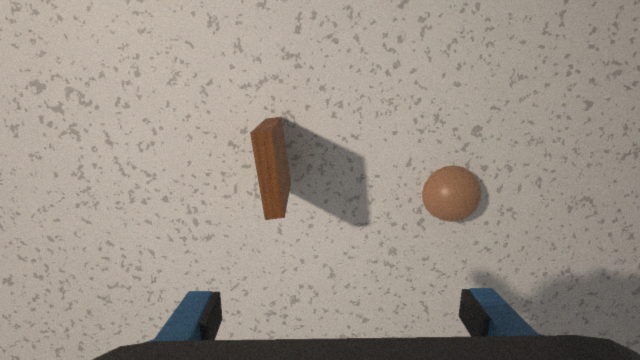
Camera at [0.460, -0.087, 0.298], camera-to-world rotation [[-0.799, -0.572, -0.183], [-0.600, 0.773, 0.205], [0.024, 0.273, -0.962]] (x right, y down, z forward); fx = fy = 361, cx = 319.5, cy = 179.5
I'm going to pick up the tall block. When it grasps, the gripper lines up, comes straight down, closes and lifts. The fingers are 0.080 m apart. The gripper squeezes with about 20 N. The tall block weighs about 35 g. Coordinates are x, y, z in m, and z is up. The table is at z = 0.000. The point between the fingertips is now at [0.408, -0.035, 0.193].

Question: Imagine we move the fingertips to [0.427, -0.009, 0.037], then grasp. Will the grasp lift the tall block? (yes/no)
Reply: yes

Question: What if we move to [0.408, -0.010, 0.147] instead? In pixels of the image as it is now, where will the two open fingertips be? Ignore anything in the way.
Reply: [216, 283] and [386, 281]

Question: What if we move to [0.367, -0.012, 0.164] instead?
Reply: [288, 348] and [466, 346]
